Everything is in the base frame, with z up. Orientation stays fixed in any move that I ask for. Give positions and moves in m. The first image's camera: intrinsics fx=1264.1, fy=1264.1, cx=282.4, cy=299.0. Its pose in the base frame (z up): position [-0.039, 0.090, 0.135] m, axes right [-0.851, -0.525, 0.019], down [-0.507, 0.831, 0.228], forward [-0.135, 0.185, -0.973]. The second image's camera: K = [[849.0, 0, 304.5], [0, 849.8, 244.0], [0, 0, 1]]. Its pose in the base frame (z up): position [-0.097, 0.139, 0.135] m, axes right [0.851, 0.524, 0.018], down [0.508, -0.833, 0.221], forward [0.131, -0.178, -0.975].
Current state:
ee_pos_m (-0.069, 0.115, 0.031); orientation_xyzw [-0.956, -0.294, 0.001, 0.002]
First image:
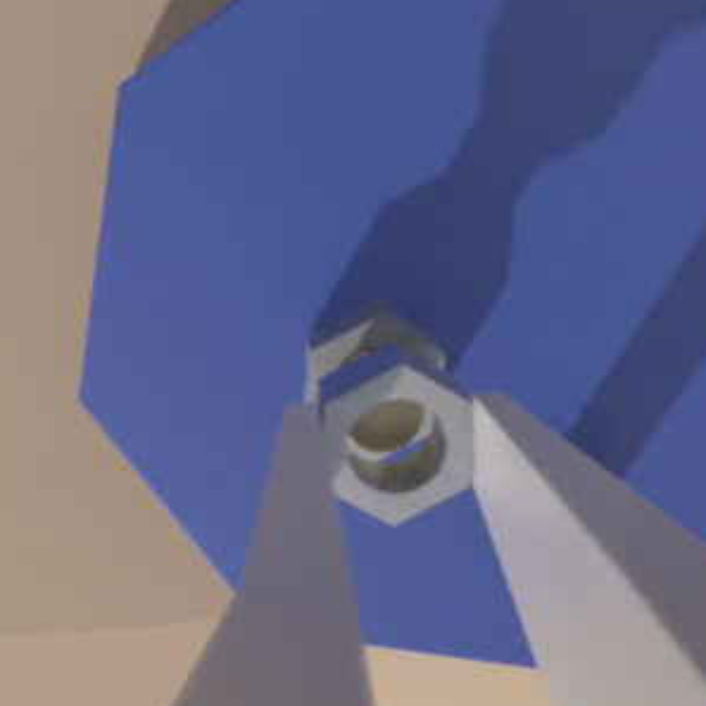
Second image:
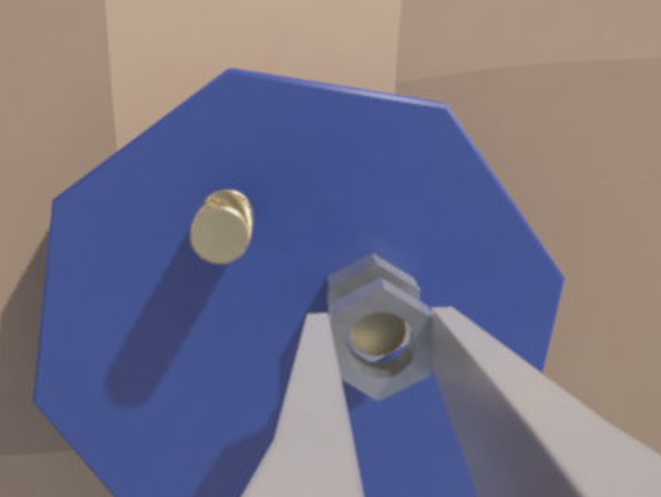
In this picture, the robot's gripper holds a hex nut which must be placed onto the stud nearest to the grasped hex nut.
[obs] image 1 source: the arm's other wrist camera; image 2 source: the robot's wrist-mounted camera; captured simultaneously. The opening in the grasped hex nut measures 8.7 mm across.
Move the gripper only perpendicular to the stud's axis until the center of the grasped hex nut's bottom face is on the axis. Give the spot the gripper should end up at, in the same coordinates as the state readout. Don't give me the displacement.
(-0.069, 0.115, 0.031)

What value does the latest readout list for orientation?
[-0.956, -0.294, 0.001, 0.002]
